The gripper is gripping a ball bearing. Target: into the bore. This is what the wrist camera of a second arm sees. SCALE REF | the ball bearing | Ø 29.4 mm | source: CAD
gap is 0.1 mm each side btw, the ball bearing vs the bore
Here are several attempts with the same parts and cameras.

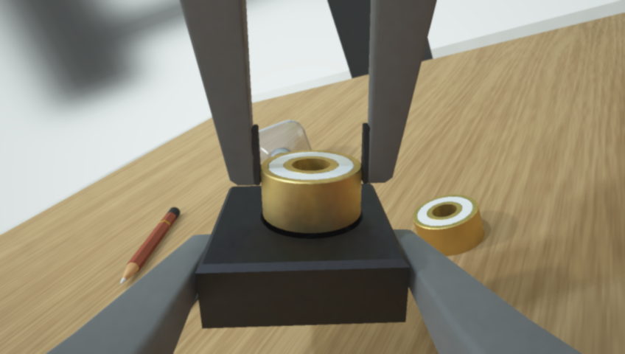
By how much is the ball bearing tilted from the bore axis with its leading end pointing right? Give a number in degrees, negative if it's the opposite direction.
0.0
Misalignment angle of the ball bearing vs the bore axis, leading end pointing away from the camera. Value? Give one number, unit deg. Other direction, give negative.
0.0
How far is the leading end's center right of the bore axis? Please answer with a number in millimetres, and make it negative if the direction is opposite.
0
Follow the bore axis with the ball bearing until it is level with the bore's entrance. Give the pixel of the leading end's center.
(311, 213)
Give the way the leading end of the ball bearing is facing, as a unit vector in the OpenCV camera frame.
[0.01, 0.94, 0.35]

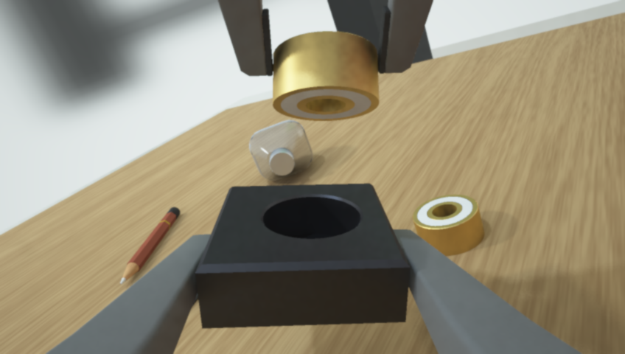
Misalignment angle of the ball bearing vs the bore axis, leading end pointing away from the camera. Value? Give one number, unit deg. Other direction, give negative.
-29.7
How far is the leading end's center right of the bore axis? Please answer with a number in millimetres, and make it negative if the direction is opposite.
+4
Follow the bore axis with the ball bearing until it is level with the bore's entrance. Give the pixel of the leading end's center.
(325, 212)
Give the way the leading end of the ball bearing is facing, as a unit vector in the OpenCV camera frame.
[0.01, 0.99, -0.16]

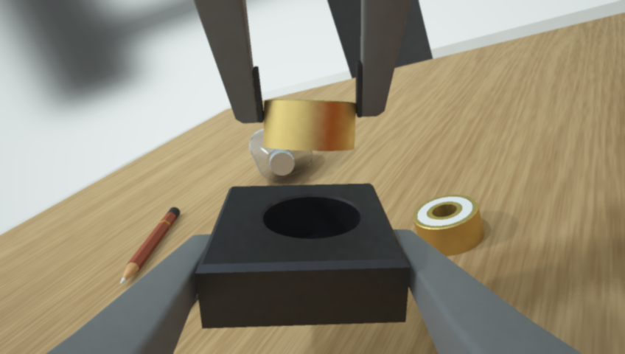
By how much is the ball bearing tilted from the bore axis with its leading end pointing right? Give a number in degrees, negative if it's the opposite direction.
-2.5
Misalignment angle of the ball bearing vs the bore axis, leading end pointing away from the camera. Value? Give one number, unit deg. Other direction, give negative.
-12.3
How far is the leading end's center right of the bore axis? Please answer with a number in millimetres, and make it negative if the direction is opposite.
-1
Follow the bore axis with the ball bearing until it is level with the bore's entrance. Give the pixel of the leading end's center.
(309, 193)
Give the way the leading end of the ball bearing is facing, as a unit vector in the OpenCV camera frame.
[-0.03, 0.99, 0.14]

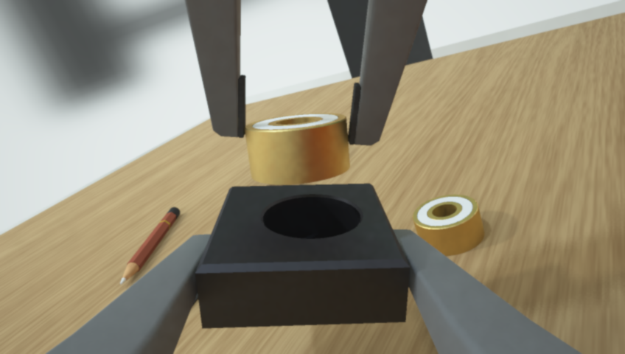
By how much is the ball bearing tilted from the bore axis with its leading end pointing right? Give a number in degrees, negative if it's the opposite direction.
+4.7
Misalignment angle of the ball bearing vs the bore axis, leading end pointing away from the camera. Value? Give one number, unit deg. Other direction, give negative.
-4.8
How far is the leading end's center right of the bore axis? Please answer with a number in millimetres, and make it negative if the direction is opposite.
-3
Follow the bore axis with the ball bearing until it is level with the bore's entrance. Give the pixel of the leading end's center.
(301, 211)
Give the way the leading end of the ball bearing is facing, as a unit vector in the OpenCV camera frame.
[0.10, 0.96, 0.27]

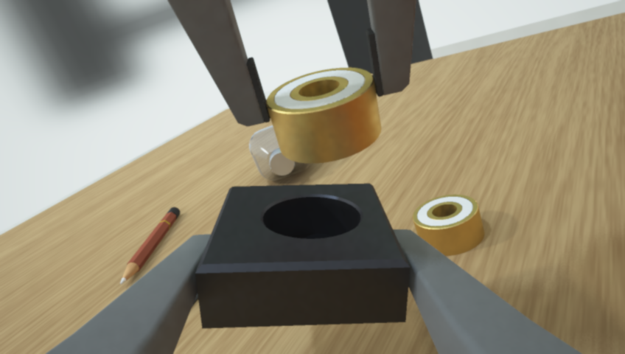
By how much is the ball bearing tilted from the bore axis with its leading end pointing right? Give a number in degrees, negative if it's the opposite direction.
+11.9
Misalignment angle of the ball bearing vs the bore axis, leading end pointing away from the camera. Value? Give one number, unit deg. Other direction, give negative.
+11.8
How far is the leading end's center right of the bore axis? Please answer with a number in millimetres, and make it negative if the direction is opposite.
+5
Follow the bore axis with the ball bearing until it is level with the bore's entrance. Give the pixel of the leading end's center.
(329, 212)
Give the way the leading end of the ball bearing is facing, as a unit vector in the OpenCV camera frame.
[0.22, 0.83, 0.52]

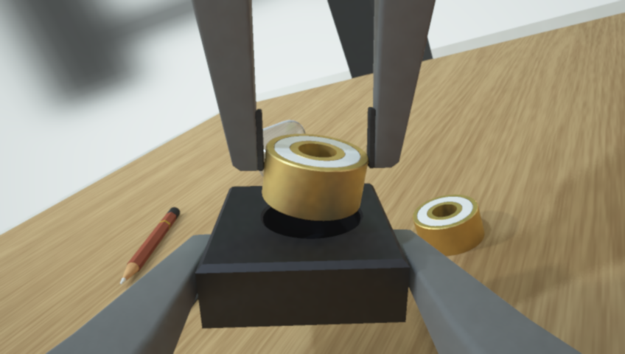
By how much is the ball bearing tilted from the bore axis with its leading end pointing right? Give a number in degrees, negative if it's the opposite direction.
-7.6
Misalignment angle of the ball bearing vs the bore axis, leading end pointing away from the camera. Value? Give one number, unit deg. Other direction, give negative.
+3.0
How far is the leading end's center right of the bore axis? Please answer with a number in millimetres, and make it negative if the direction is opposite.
0
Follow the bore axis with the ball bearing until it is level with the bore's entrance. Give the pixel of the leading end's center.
(311, 213)
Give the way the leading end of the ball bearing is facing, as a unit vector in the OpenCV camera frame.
[-0.12, 0.91, 0.40]

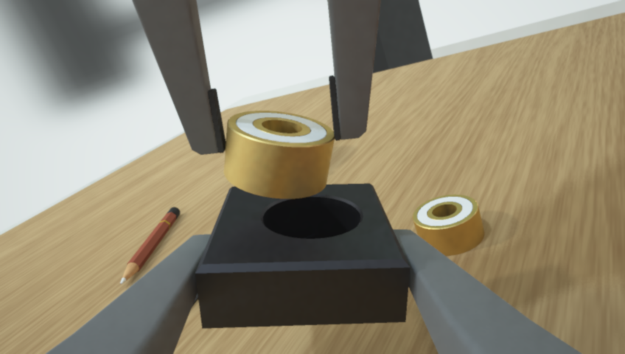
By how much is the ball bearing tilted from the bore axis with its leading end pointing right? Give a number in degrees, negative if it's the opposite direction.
-8.9
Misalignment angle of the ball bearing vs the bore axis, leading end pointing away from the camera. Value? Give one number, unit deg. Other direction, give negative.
+3.9
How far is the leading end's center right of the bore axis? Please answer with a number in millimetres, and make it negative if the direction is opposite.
-10
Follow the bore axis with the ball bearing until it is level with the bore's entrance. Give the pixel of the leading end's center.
(278, 217)
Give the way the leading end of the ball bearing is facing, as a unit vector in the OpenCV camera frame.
[-0.15, 0.90, 0.40]

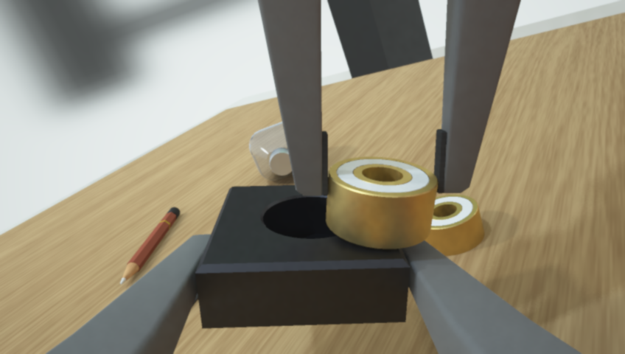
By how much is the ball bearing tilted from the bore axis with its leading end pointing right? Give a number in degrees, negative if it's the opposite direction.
-2.7
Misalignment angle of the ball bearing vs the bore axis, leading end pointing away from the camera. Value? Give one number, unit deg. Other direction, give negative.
+1.0
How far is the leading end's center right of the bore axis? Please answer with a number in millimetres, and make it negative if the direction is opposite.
+19
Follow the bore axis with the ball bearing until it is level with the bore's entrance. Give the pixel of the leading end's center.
(377, 225)
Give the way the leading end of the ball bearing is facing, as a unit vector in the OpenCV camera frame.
[-0.03, 0.93, 0.37]
